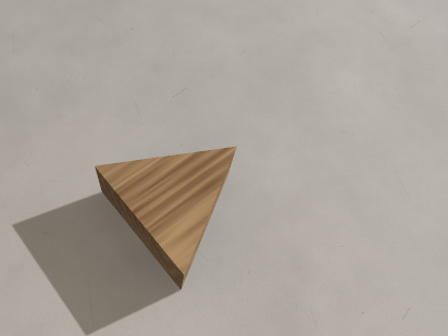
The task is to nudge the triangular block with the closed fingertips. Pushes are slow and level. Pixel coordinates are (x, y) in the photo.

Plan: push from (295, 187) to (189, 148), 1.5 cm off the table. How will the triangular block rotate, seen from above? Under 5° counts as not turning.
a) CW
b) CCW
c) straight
b
